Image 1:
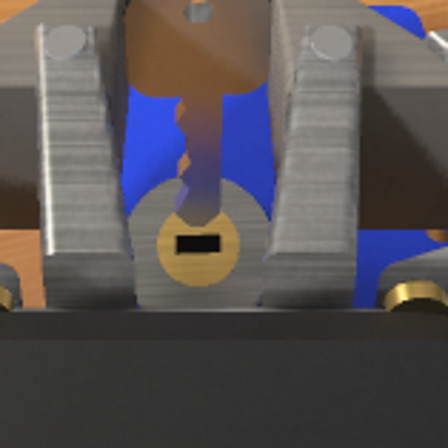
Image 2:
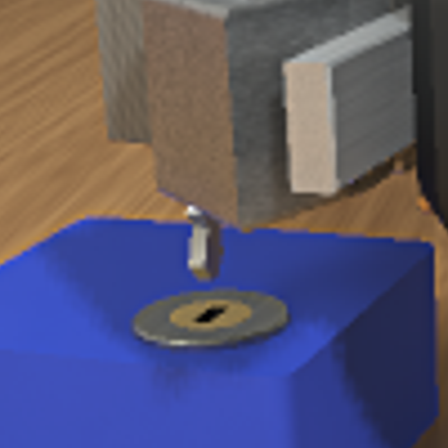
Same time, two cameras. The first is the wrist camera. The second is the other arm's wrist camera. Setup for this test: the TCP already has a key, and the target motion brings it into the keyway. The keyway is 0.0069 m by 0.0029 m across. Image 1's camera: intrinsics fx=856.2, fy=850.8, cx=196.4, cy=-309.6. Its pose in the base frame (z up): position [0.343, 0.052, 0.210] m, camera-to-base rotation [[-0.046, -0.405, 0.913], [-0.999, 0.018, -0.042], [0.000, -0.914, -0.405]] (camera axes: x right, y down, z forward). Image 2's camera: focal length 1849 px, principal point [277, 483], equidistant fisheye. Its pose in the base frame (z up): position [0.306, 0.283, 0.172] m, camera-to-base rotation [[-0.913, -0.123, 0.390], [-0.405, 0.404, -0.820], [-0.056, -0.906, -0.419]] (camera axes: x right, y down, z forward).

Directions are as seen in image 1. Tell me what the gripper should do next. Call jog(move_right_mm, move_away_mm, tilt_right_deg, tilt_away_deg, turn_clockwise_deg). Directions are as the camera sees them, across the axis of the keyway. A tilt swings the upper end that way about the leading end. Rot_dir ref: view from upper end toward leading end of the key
jog(0.1, 0.0, 0, 0, 0)
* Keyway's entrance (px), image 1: [198, 244]
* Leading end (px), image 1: [197, 218]
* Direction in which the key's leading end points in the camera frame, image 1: [0.00, 0.91, 0.41]
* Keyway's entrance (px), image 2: [210, 314]
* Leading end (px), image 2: [207, 278]
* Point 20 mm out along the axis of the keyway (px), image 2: [201, 187]
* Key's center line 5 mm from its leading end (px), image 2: [205, 246]
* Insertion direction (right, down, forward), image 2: [0.06, 0.91, 0.42]
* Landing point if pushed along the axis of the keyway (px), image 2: [210, 315]
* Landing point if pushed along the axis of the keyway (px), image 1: [197, 244]
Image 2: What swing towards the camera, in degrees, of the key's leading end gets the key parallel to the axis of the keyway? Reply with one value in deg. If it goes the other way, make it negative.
0.0
